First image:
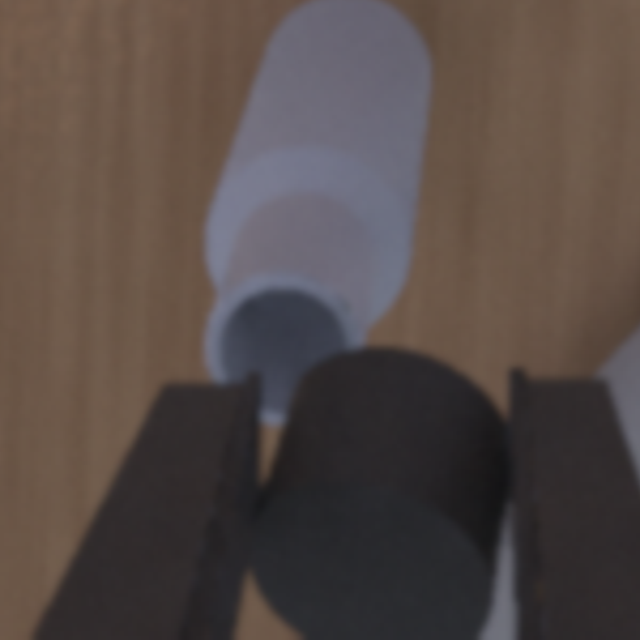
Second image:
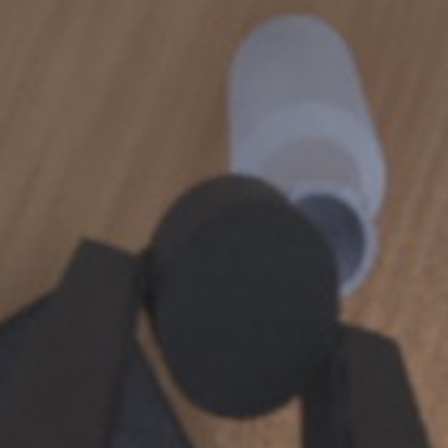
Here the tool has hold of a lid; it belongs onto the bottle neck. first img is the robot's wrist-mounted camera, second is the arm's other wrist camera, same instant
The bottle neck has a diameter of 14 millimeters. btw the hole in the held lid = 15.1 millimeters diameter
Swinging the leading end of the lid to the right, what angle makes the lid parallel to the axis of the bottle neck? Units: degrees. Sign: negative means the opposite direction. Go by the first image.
-5
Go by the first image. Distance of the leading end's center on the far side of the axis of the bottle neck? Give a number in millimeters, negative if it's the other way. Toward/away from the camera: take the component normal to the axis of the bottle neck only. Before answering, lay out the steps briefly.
The first image: leading end at (400, 432), bottle neck at (283, 350)
The second image: leading end at (227, 270), bottle neck at (318, 243)
Let g be the gap along the axis, d the offset away from the first image's camera, and s the offset to the right in the first image
s ≈ 10.9 mm
In the first image it looks 3.6 mm out along the axis: 0.59 g + 0.8 d - 0.05 s = 3.6
In the second image it looks 0.6 mm out along the axis: 0.47 g - 0.7 d - 0.53 s = 0.6
Solving: g = 10.1 mm, d = -2.3 mm
Answer: -2.3
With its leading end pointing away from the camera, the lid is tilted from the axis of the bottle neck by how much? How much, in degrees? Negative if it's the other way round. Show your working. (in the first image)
Leading end at (400, 432)
10 mm back along its center line: (371, 562)
If it were straight, that would be at (389, 534)
The difference has a component of 35.4 px further from the camera
At about 13.01 px/mm, that's 35.4 / 13.01 = 2.7 mm
Its rear end leans asin(2.7 / 10) = 16° that way, so its leading end points nearer to the camera
Answer: -16
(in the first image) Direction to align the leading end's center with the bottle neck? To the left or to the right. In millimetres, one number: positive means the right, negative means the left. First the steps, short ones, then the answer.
Leading end at (400, 432), bottle neck at (283, 350)
Gap along the axis ≈ 10.0 mm
Pushed straight on, it lands at (410, 346)
Its miss has a component of 124.1 px to the right
Scale that way ≈ 11.34 px/mm
Offset = 124.1 / 11.34 = 10.9 mm
Answer: -10.9
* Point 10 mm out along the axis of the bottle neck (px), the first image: (263, 436)
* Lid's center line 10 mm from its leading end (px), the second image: (248, 304)
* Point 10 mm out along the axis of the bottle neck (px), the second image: (326, 294)
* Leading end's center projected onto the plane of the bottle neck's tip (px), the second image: (226, 220)
